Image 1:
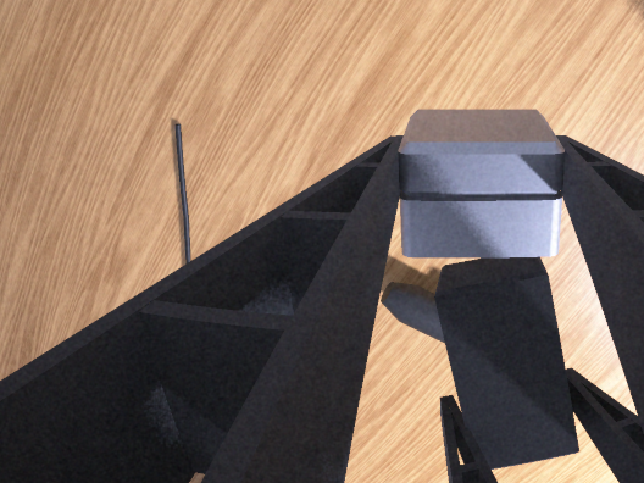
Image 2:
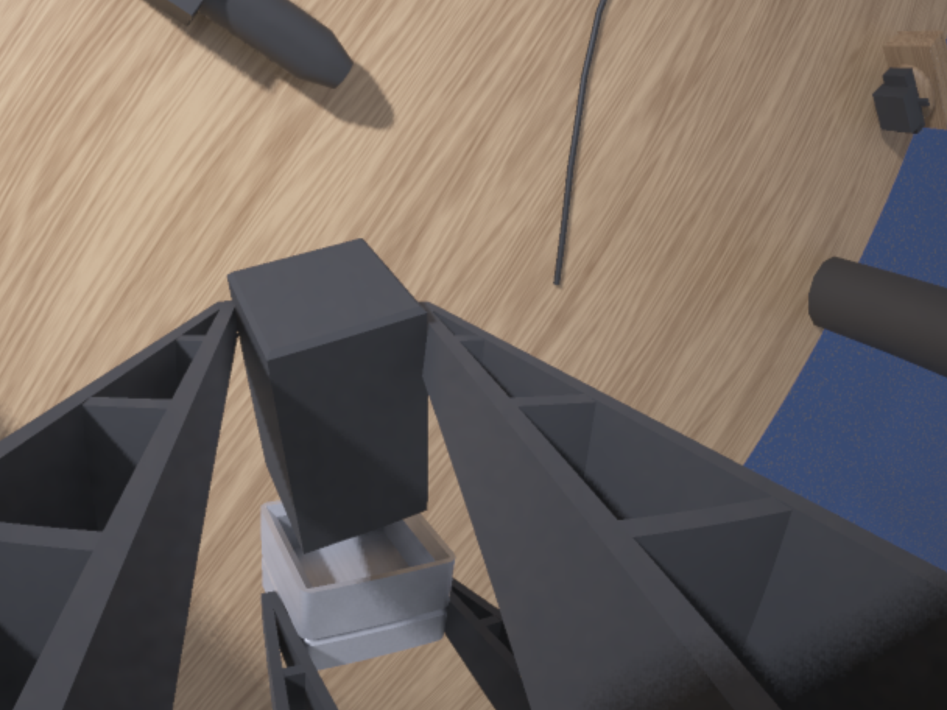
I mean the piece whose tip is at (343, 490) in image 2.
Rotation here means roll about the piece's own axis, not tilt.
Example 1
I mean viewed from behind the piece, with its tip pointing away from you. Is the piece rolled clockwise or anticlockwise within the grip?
anticlockwise
